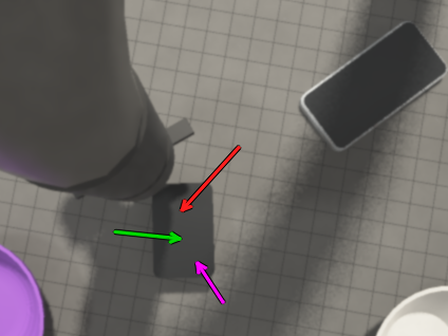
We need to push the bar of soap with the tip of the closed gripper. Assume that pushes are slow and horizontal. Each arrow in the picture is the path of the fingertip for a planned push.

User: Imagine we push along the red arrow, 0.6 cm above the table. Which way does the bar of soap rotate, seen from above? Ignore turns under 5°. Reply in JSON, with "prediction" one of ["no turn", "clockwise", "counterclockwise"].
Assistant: {"prediction": "counterclockwise"}
